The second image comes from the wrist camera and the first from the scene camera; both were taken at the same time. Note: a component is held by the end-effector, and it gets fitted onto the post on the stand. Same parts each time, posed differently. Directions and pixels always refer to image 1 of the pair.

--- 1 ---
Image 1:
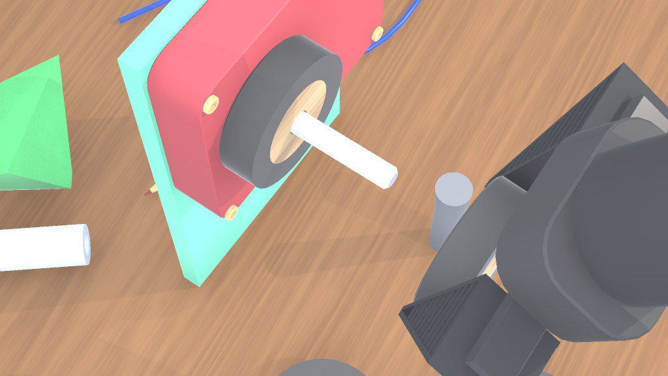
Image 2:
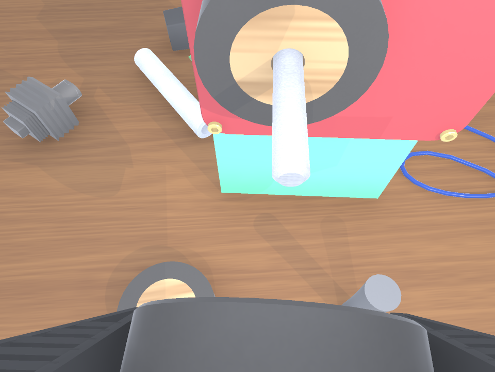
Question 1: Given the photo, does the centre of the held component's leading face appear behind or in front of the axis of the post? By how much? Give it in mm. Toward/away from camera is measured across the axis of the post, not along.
7 mm behind

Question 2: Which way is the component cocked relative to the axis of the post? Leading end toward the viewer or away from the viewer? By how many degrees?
2° toward

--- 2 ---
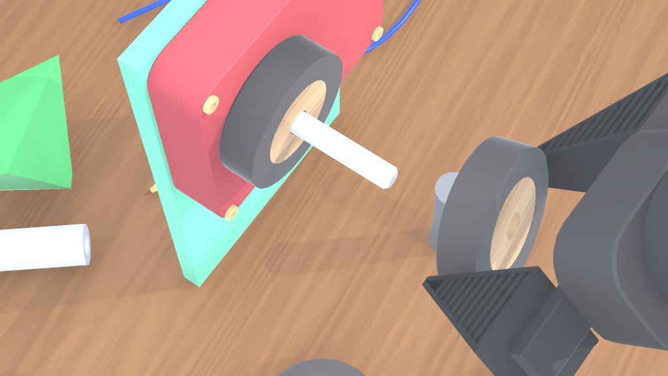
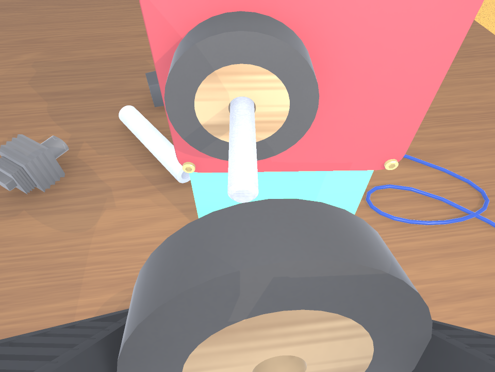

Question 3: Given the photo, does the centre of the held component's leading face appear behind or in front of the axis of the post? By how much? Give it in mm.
1 mm behind

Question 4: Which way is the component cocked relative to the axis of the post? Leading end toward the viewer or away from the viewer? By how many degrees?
13° away

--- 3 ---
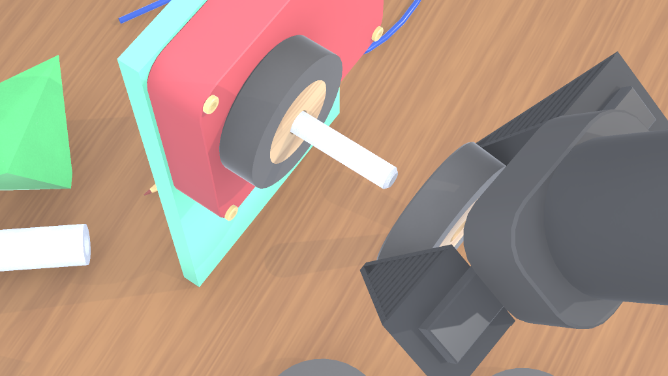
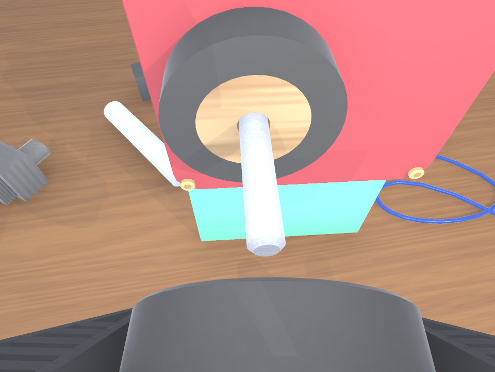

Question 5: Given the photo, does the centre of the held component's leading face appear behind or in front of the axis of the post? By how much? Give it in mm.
3 mm behind

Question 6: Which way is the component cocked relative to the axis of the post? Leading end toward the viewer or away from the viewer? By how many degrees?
1° toward

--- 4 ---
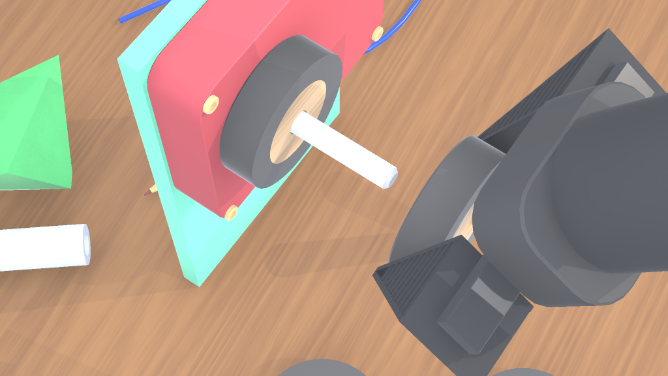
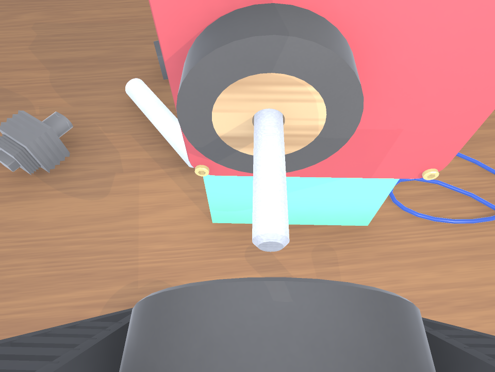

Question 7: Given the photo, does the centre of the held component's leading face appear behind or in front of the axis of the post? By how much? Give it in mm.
0 mm

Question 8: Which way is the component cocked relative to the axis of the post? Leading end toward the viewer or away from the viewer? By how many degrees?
0°

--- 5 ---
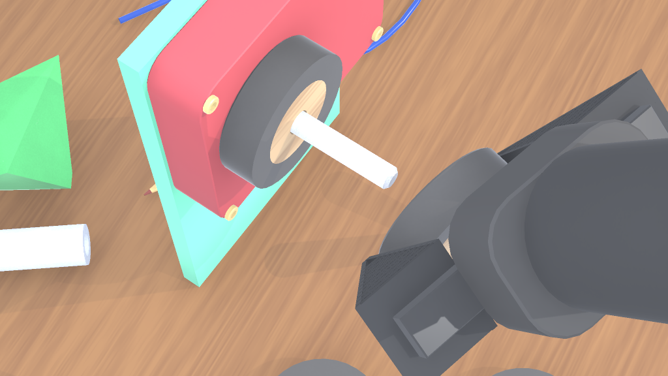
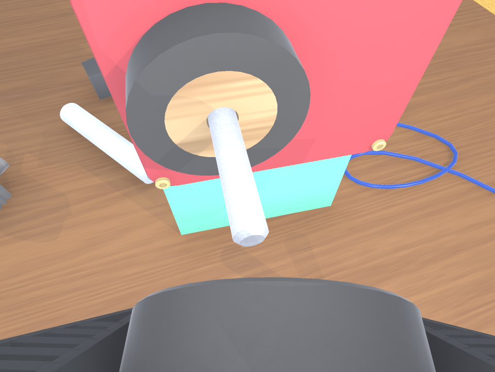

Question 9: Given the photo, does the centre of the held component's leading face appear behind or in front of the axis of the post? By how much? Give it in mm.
1 mm behind

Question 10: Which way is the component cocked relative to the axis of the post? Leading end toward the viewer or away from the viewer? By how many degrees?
5° away
